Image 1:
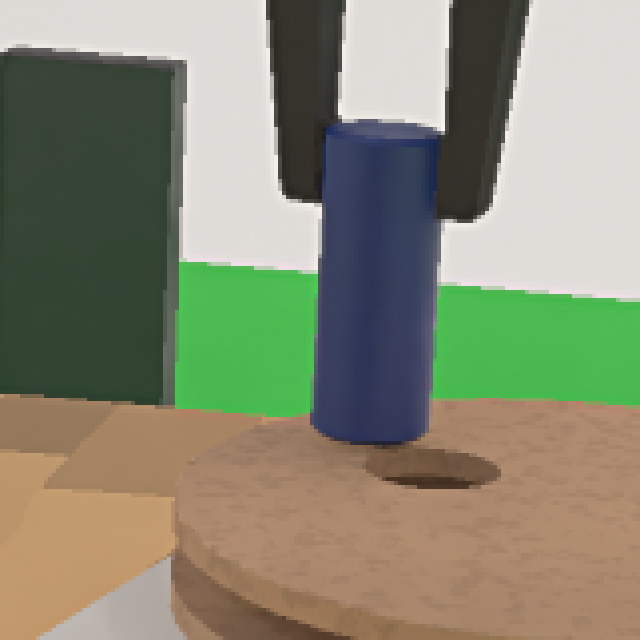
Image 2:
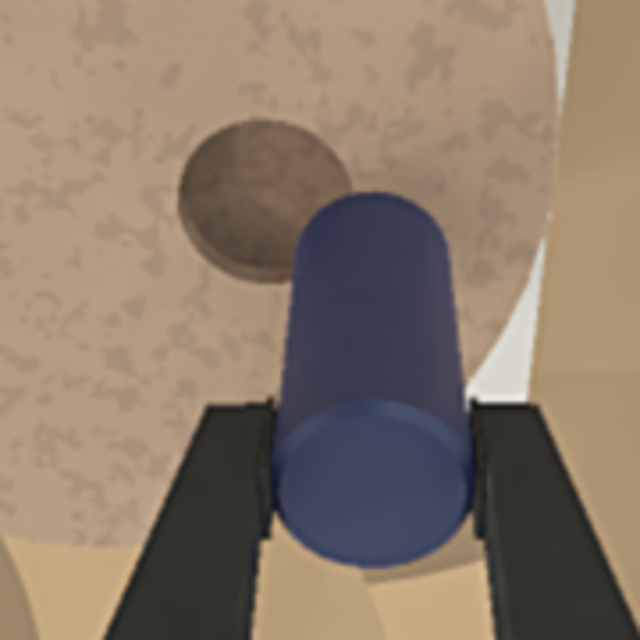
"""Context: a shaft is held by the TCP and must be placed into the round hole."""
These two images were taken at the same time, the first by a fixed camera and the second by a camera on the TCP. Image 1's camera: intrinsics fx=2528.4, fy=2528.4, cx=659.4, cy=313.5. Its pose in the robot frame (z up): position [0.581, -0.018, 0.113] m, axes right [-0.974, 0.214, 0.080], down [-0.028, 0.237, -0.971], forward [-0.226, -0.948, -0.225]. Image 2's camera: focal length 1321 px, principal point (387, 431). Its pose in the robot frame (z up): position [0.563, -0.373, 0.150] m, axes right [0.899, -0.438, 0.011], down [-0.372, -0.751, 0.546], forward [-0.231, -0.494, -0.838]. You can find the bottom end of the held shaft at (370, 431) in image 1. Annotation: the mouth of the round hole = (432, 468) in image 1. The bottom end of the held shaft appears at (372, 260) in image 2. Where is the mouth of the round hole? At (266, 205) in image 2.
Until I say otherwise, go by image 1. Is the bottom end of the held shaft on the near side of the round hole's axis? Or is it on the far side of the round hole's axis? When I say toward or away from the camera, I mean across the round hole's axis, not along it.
Far side
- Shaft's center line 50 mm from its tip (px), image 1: (386, 148)
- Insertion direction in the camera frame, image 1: [-0.08, 0.97, 0.22]
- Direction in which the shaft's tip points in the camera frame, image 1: [-0.08, 0.97, 0.22]
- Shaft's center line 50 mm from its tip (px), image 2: (372, 475)
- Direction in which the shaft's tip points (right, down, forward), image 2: [-0.01, -0.55, 0.84]
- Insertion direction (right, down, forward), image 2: [-0.01, -0.55, 0.84]
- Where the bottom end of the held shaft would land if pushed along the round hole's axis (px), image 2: (372, 251)
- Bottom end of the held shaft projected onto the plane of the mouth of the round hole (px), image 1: (369, 447)
